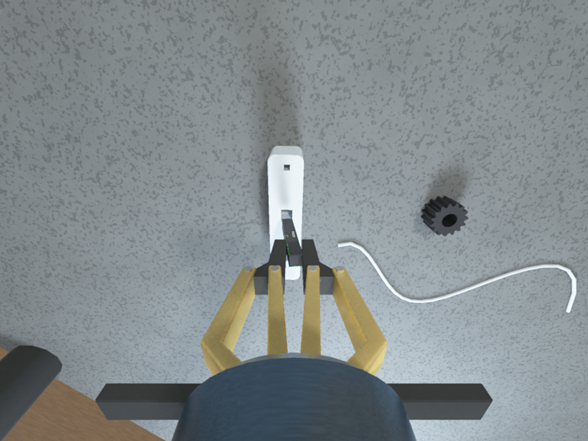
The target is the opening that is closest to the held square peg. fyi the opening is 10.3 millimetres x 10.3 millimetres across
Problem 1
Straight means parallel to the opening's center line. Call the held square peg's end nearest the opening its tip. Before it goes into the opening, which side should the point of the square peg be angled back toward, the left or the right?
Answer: It should be angled back toward the right.
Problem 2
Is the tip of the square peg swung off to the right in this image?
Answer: No.
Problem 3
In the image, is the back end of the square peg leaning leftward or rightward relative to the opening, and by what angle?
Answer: Rightward, 7°
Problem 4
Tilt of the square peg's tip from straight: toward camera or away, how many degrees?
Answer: Away, 4°
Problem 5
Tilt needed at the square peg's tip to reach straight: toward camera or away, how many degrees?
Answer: Toward, 4°
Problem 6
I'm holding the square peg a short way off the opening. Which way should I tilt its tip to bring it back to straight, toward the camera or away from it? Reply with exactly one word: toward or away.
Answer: toward
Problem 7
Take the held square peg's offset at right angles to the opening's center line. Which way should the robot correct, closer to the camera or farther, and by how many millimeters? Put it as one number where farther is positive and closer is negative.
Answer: -3 mm
